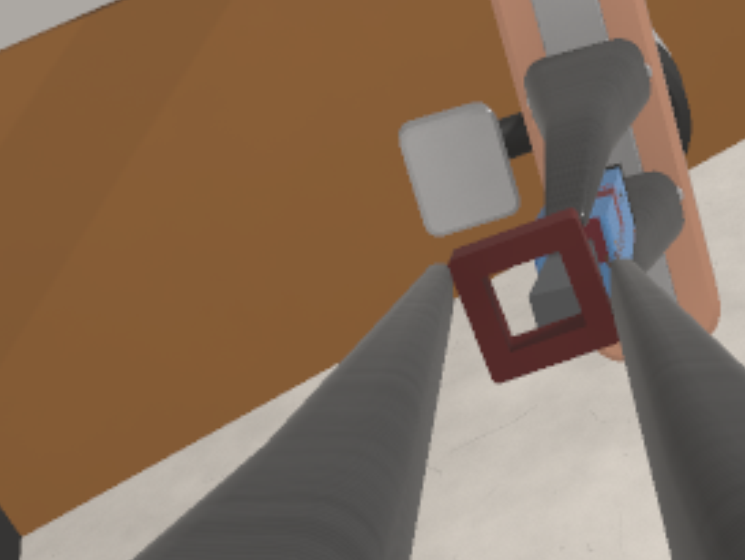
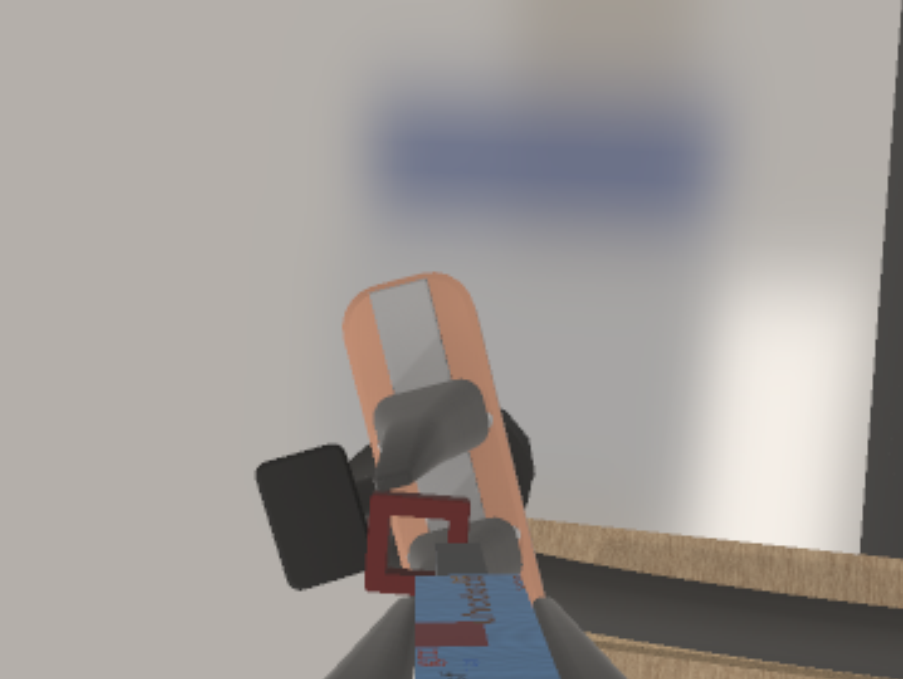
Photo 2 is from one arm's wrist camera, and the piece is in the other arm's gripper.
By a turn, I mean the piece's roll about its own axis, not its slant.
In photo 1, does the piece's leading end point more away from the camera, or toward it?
away

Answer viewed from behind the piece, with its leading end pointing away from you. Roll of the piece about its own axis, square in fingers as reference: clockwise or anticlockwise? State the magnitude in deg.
19° anticlockwise

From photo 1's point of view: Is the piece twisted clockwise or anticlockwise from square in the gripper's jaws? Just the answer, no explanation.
anticlockwise
